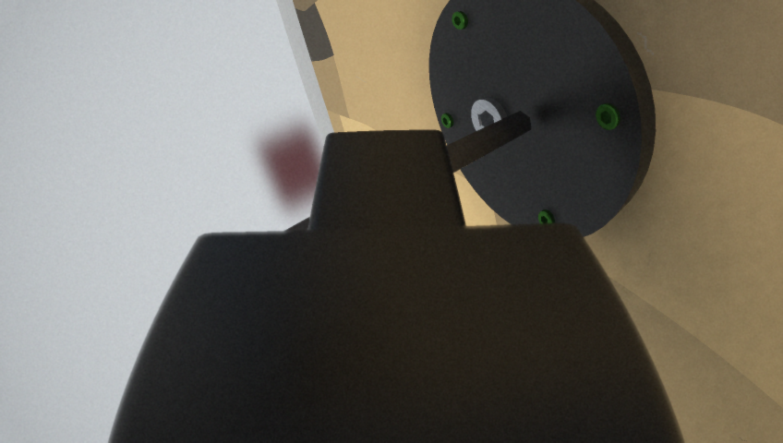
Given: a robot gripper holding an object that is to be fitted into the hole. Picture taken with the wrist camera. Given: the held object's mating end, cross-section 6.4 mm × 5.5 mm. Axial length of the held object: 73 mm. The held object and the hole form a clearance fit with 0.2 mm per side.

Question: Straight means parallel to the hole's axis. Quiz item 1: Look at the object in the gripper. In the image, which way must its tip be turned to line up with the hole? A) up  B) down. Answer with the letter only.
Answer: B
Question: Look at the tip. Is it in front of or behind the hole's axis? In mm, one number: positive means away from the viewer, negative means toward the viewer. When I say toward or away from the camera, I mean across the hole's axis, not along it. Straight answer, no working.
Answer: -15.8
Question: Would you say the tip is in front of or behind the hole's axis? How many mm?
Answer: In front, 15.8 mm
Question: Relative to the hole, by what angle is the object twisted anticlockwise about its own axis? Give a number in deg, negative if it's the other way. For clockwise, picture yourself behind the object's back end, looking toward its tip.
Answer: 1
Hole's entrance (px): (486, 121)
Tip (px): (523, 122)
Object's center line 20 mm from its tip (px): (470, 149)
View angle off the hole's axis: 51 degrees
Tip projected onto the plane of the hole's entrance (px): (526, 120)
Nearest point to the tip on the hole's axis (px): (483, 122)
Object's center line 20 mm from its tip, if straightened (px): (464, 146)
